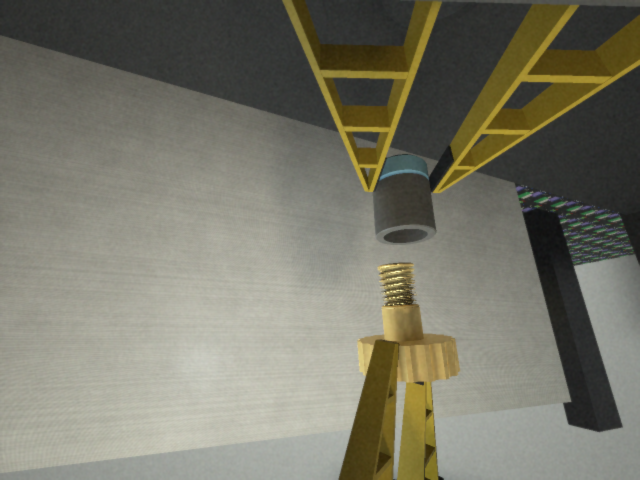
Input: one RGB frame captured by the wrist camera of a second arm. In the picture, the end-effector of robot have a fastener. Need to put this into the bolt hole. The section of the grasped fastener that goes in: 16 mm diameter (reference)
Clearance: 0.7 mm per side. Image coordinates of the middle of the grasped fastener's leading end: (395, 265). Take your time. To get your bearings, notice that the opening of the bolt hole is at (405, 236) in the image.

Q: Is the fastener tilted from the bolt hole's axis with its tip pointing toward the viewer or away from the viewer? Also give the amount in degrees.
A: Toward, 7°

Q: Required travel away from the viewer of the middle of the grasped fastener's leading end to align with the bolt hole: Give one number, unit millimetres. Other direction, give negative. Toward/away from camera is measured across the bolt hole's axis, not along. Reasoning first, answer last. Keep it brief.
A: Tip at (395, 265), bolt hole at (405, 236)
Gap along the axis ≈ 9.3 mm
Pushed straight in, it lands at (393, 244)
Its miss has a component of 7.3 px away from the viewer
Scale that way ≈ 0.72 px/mm
Offset = 7.3 / 0.72 = 10.1 mm
Final answer: -10.1

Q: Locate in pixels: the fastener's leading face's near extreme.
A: (394, 263)

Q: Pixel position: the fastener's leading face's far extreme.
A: (395, 266)

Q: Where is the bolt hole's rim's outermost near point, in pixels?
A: (405, 229)

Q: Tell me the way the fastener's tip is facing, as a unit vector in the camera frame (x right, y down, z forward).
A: [-0.06, -0.97, 0.22]

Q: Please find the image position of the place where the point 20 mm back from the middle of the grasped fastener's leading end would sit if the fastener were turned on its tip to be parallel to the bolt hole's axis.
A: (399, 312)
